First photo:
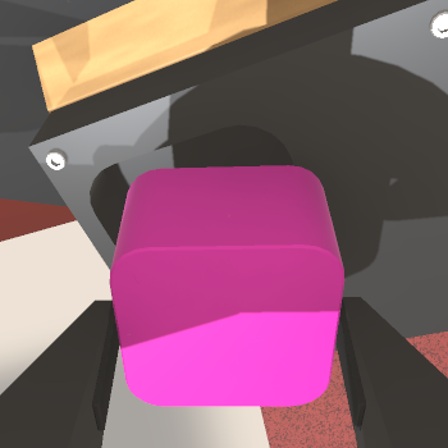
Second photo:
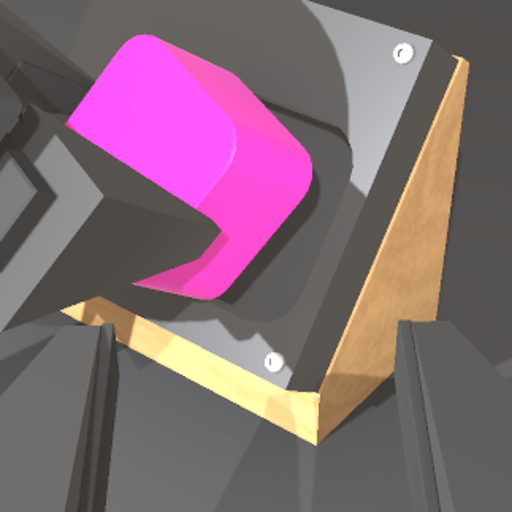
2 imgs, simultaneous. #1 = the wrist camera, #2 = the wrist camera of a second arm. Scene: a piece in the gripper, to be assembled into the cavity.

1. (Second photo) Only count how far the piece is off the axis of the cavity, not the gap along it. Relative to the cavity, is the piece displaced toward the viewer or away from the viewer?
Away from the viewer
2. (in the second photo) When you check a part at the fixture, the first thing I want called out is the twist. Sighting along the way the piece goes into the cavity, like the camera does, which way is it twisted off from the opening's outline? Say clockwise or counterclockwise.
clockwise
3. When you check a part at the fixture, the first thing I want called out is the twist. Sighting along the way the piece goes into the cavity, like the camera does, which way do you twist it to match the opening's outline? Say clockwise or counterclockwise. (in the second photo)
counterclockwise
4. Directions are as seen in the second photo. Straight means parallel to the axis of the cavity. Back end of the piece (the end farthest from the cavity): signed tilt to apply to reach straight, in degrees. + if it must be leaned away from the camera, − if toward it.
-7°
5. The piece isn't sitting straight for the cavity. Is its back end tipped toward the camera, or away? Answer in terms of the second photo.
Away
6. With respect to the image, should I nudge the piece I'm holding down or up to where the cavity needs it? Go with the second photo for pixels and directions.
down
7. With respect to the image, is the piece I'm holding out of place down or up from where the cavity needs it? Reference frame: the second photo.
up
